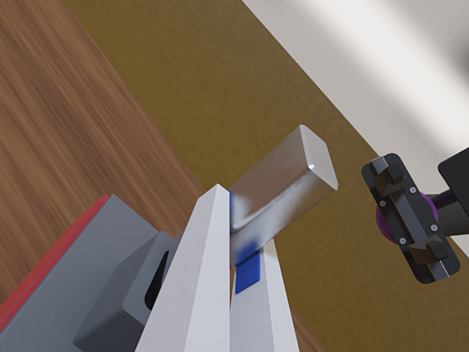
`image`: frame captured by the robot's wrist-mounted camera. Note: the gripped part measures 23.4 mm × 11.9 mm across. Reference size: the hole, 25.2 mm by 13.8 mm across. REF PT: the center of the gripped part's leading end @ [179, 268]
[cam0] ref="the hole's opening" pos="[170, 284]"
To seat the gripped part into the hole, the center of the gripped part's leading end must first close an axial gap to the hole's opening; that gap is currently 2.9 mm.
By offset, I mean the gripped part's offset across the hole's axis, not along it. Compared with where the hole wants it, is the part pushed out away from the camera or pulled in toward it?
Pushed out
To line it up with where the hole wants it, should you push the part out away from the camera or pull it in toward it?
Pull in
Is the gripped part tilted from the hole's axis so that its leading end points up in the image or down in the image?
down
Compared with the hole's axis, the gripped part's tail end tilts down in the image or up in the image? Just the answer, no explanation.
up
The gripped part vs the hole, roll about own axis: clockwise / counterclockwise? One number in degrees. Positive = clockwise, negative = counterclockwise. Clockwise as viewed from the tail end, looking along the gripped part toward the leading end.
-9.2
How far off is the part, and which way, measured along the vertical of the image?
2.8 mm toward the top
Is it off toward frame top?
Yes
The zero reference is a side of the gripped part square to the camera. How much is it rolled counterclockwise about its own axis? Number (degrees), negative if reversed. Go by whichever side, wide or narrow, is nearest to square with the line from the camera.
31.5
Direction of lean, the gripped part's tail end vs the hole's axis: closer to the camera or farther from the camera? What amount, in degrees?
closer, 1.7°
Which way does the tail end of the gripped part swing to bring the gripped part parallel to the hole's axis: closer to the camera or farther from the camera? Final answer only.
farther
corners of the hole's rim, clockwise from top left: [167, 247], [194, 269], [174, 328], [141, 303]
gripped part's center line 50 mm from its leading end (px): [279, 186]
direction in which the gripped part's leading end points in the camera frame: [-0.68, 0.62, 0.39]
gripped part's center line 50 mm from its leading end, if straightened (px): [287, 193]
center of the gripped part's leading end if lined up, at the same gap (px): [176, 281]
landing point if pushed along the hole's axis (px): [174, 272]
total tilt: 3.8°
